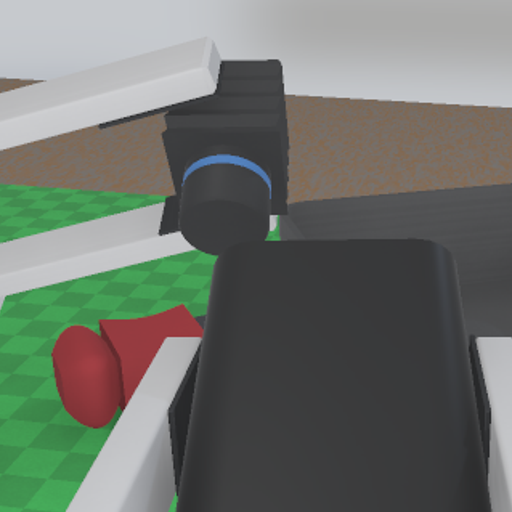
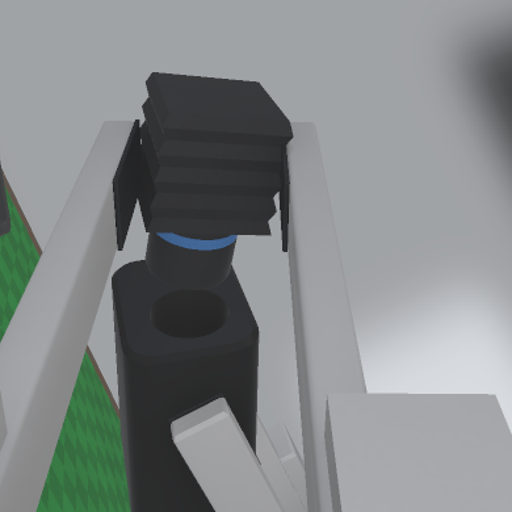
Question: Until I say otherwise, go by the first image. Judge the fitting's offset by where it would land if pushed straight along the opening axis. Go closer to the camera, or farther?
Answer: Closer.
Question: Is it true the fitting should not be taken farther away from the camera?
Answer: Yes
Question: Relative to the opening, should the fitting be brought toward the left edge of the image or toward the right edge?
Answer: It should be brought toward the right edge.
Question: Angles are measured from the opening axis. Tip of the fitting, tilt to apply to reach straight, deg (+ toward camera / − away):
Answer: 9°
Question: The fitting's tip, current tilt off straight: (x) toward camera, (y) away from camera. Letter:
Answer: y
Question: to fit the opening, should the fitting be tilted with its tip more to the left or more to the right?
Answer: left
